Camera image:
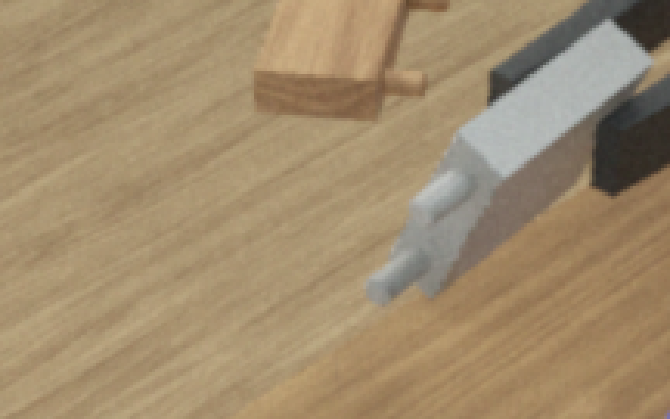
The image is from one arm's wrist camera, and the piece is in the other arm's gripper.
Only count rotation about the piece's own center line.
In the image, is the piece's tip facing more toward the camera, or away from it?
toward
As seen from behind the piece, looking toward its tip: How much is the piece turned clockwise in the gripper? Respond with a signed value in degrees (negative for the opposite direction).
-25
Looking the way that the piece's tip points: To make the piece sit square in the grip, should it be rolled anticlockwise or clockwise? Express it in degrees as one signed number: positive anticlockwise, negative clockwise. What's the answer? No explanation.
-25
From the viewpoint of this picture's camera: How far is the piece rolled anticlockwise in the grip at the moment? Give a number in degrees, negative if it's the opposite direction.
-25
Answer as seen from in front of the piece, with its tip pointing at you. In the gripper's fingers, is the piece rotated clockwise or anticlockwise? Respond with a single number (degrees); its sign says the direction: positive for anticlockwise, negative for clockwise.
-25
